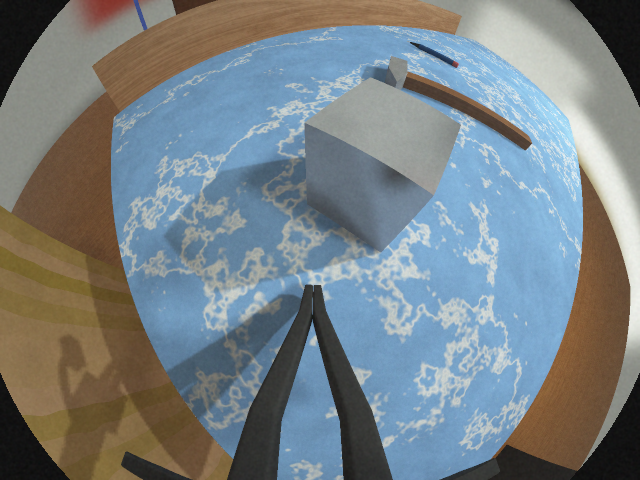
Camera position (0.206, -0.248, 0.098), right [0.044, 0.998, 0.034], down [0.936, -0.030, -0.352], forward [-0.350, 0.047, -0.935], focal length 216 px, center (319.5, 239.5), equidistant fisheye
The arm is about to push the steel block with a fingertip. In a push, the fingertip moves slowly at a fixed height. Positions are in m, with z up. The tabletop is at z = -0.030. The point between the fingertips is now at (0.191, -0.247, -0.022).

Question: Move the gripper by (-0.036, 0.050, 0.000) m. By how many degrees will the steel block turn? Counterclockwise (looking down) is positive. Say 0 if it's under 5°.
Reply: 19

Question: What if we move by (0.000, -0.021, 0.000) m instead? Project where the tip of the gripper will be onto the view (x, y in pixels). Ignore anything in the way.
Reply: (275, 292)

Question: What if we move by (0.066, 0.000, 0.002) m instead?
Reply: (318, 404)
